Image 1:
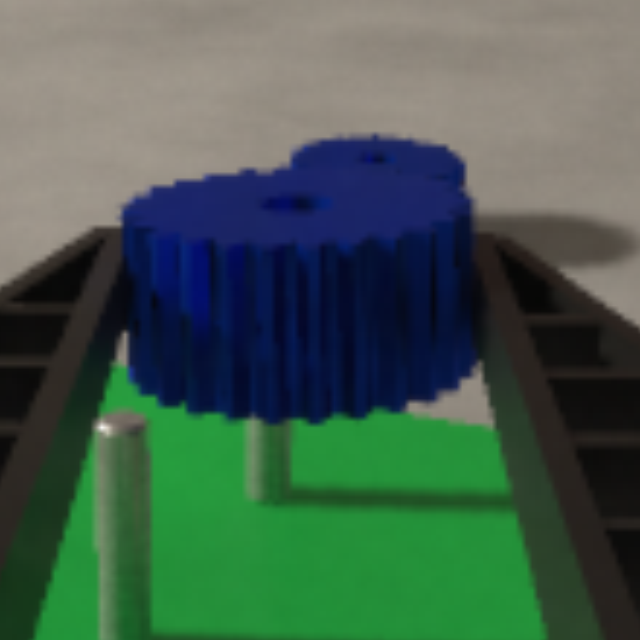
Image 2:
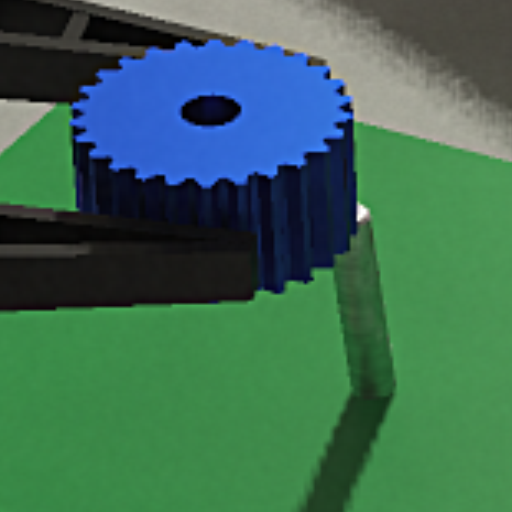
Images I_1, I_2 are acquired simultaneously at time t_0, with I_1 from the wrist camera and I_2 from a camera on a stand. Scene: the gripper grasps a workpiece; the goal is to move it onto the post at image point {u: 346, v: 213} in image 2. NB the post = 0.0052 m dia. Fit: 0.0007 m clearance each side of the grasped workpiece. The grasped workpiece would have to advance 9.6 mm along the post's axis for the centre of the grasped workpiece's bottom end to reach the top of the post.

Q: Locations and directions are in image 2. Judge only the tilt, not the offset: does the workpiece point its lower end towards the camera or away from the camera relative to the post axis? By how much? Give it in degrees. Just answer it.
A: Towards, 1°

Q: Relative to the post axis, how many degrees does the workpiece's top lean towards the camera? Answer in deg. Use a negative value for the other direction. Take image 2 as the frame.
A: -1

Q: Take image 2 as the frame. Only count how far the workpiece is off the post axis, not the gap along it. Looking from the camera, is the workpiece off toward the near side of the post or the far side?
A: Near side

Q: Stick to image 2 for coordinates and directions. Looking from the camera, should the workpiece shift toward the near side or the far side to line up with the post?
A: Far side

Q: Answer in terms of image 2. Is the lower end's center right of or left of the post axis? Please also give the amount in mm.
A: Left, 14.2 mm

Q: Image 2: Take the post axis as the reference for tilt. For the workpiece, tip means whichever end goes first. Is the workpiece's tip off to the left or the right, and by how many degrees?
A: The left, 5°

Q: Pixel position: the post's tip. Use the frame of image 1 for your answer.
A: [122, 419]

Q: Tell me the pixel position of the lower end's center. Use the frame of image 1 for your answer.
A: [302, 367]

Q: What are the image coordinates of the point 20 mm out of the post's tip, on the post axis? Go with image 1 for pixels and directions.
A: [120, 217]

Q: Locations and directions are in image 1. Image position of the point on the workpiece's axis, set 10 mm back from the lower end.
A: [298, 257]

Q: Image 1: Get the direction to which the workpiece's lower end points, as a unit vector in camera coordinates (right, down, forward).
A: [0.03, 0.98, 0.22]

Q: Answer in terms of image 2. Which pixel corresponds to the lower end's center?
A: [218, 226]

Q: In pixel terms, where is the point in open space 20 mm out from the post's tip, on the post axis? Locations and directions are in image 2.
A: [323, 64]

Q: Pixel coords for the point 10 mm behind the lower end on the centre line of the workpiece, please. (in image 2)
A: [213, 148]

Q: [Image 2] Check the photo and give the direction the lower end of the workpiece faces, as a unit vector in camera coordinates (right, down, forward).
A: [0.11, 0.89, 0.43]

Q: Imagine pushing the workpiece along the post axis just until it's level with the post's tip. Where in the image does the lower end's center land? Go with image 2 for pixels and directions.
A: [230, 298]

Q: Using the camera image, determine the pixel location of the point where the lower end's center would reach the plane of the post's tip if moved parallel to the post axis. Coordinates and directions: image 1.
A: [300, 466]

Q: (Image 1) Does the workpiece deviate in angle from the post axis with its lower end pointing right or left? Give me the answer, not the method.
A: Right

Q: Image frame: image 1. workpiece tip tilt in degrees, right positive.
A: 3
